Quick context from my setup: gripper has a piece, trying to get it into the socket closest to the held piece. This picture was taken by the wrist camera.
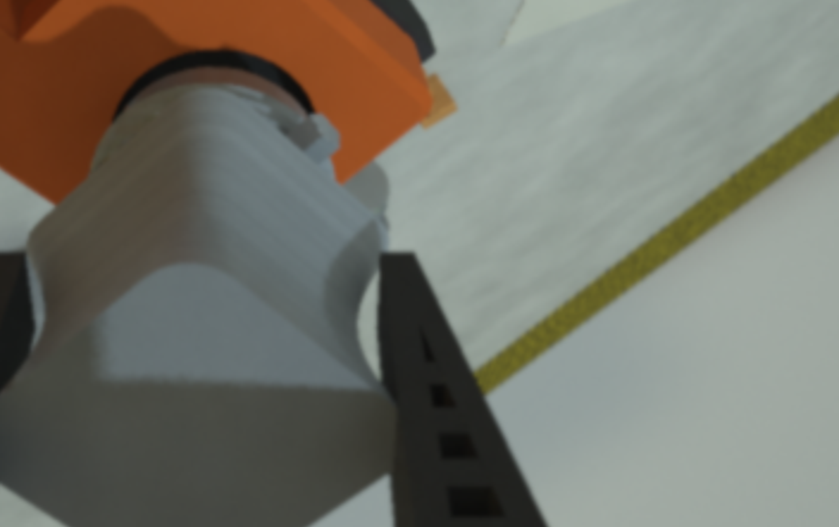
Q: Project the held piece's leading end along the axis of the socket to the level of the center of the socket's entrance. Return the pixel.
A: (215,138)
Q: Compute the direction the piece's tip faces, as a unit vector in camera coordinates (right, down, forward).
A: [0.00, -0.52, 0.85]
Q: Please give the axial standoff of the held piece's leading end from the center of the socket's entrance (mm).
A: 4 mm
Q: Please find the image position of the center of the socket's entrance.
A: (215,137)
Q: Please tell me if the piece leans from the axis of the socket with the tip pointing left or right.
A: right
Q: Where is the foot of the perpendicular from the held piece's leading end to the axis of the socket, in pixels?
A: (216,153)
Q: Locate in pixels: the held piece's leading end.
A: (216,154)
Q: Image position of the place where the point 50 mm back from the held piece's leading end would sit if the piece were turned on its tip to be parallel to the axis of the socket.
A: (232,437)
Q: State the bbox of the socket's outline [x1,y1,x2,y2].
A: [110, 49, 317, 217]
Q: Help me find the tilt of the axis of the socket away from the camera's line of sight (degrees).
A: 36°
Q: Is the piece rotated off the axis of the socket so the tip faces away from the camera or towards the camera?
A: away
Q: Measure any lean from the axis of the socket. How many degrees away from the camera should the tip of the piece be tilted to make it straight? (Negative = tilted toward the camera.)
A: -5°
